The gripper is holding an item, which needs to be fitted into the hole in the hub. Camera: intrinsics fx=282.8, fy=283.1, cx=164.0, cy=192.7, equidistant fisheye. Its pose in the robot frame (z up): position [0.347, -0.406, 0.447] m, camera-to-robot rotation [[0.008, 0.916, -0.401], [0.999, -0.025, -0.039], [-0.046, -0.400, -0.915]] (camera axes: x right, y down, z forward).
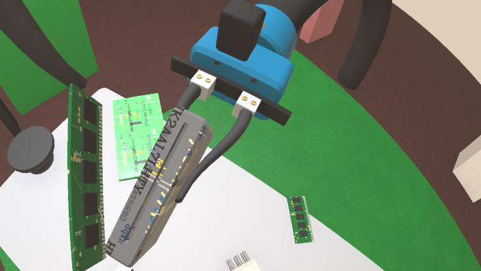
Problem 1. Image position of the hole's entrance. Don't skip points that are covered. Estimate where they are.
(154, 186)
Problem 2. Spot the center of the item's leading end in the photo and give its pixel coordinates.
(101, 180)
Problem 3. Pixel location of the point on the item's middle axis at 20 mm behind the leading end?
(83, 179)
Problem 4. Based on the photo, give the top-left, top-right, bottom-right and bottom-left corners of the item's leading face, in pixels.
(99, 108), (102, 108), (106, 254), (103, 254)
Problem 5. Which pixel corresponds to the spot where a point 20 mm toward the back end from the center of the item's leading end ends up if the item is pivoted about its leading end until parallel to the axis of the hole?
(81, 183)
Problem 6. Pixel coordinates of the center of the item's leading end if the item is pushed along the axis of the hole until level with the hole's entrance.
(121, 177)
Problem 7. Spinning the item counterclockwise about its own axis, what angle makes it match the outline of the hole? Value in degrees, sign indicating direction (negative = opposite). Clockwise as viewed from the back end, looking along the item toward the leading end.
-31
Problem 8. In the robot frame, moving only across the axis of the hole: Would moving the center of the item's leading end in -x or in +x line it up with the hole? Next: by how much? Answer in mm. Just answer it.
7 mm +x
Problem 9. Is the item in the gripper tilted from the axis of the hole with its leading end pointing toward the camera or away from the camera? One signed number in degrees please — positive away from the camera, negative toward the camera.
5
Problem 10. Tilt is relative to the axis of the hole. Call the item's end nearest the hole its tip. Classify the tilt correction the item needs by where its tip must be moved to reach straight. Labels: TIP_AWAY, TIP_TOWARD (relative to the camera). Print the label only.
TIP_TOWARD
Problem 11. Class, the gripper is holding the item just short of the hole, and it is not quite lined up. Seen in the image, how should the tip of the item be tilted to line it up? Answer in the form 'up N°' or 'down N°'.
up 5°
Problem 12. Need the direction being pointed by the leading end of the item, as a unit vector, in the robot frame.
[-0.40, 0.14, -0.91]
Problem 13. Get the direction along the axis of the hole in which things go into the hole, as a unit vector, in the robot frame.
[-0.48, 0.20, -0.85]
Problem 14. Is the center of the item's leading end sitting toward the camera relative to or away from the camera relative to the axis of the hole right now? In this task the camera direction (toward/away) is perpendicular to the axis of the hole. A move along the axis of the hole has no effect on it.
Away
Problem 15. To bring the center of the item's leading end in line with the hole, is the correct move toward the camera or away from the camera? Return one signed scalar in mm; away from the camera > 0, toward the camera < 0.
-18
